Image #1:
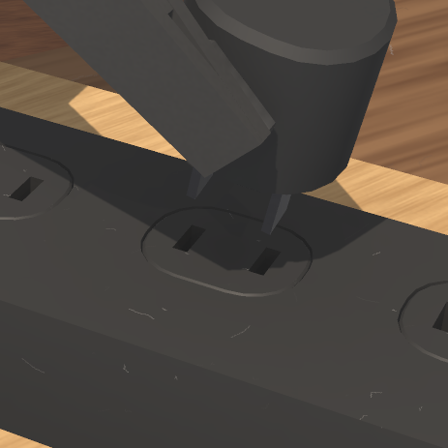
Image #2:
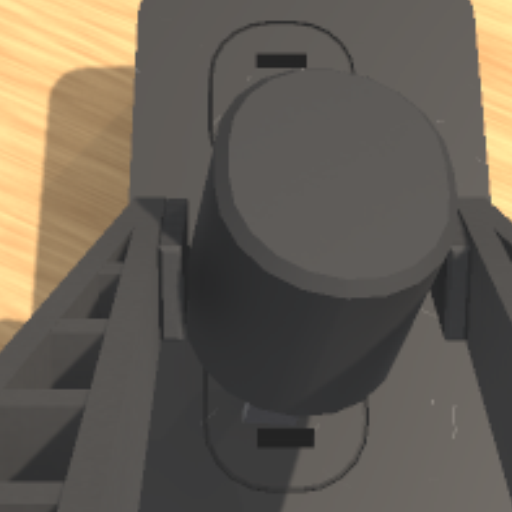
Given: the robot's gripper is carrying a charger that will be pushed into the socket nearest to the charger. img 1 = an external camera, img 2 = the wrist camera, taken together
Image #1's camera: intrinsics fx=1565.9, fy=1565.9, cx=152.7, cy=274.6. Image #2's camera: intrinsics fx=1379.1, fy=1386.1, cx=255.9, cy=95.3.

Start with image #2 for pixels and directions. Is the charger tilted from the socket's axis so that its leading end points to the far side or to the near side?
near side
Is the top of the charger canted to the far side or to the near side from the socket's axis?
far side
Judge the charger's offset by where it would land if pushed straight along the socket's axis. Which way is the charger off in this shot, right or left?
It's off to the left.
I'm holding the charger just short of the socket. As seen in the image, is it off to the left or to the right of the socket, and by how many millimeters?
To the left, 2 mm
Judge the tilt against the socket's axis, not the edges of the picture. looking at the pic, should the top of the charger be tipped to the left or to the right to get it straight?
left
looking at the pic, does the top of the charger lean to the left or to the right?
right
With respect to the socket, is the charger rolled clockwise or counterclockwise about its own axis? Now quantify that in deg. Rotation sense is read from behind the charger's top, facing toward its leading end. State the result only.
0°
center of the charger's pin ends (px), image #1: [236, 204]
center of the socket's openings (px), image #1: [226, 249]
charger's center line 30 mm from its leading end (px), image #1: [276, 56]
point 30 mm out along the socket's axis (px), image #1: [242, 76]
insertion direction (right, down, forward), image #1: [-0.05, 0.82, 0.58]
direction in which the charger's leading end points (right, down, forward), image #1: [-0.15, 0.65, 0.75]
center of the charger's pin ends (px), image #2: [267, 372]
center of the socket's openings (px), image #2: [285, 388]
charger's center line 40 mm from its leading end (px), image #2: [335, 180]
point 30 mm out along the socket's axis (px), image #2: [289, 307]
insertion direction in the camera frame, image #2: [0.00, 0.48, 0.88]
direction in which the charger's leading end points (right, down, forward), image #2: [-0.17, 0.63, 0.76]
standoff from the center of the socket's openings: 7 mm
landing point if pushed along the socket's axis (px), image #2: [267, 388]
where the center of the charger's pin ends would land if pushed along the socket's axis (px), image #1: [232, 242]
